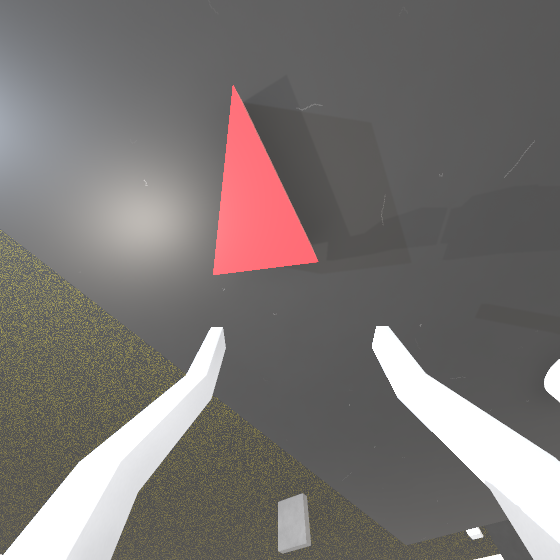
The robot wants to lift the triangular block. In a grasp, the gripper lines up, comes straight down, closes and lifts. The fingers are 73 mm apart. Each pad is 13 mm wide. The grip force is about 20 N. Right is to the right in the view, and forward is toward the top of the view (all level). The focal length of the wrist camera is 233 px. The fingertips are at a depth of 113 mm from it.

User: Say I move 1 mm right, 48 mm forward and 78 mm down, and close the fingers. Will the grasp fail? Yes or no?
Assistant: Yes

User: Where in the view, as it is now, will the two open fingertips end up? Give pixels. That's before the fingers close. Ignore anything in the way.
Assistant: (241, 208) and (346, 208)
